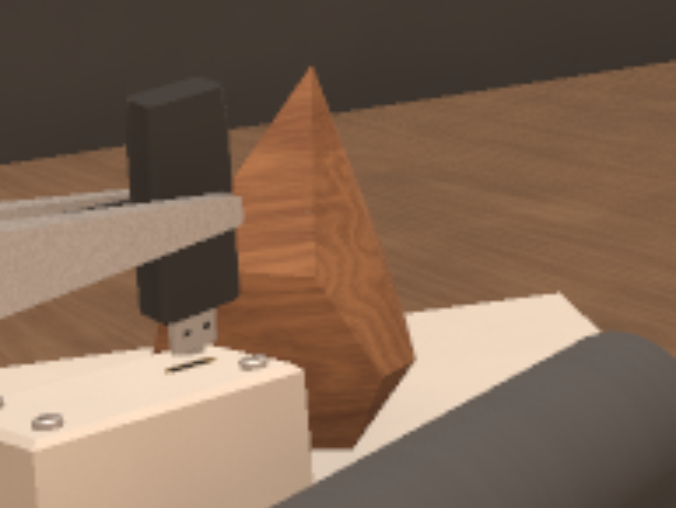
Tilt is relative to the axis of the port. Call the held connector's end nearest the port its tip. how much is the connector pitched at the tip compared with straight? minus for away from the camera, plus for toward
-11°
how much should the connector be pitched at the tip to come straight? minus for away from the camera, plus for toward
+11°
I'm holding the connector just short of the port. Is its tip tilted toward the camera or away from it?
Away from the camera.
